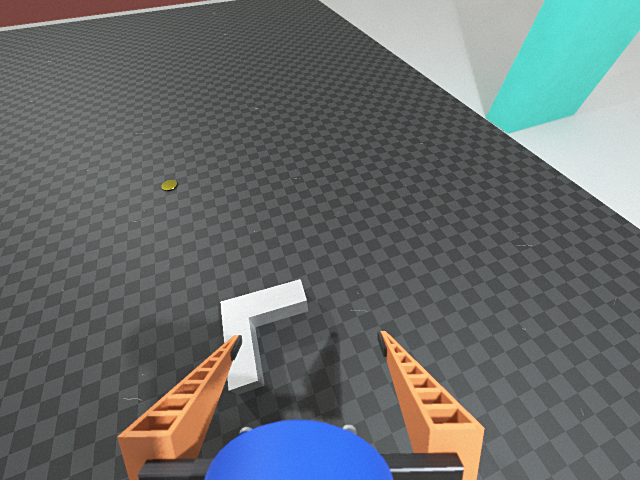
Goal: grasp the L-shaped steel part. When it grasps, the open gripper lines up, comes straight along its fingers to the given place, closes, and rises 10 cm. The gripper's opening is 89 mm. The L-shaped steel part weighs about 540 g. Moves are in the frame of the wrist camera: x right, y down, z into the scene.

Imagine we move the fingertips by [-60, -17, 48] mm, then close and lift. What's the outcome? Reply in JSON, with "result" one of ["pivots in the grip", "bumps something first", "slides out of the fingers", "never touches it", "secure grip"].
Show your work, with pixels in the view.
Open fingertips: [187, 297] and [292, 294]
Their height above the table: 39 mm
Way in: clear.
Between the pads: nothing. They close 14 mm to the side of it.
Answer: {"result": "never touches it"}
